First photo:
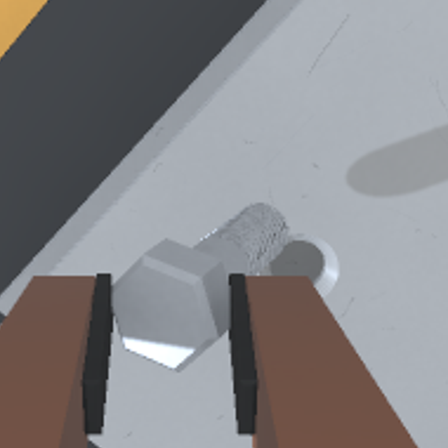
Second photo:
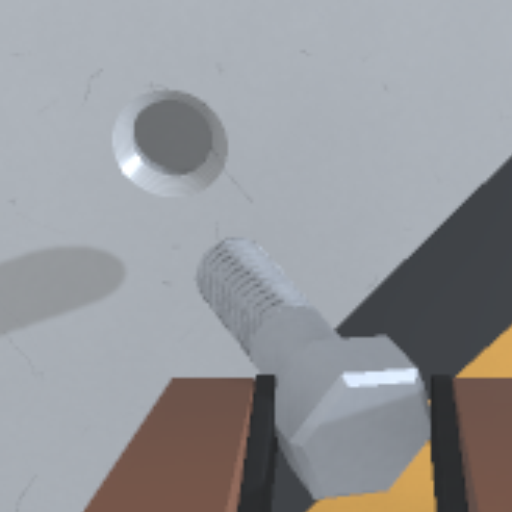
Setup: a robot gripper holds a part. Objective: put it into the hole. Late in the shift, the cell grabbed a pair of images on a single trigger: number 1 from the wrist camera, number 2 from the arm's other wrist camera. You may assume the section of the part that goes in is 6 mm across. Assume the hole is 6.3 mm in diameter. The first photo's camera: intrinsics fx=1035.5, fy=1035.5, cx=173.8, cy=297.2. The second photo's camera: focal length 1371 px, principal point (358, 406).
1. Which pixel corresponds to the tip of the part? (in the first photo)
(262, 229)
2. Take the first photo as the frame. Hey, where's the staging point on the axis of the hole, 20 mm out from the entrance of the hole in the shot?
(322, 356)
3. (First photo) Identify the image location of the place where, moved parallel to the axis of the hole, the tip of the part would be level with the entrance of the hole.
(258, 207)
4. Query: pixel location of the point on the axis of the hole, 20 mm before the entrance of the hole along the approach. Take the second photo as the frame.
(134, 267)
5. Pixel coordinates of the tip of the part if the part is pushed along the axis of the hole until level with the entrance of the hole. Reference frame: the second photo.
(237, 232)
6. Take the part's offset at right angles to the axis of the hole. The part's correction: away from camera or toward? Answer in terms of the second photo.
Toward the camera.
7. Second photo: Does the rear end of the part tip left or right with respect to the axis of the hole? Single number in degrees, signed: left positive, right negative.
-25
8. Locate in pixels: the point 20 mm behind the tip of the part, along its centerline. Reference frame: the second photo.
(343, 408)
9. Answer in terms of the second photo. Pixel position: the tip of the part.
(230, 271)
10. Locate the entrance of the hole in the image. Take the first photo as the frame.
(298, 270)
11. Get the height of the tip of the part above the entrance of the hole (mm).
7 mm
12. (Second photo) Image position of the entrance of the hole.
(170, 144)
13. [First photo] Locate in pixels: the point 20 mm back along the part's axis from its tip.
(178, 300)
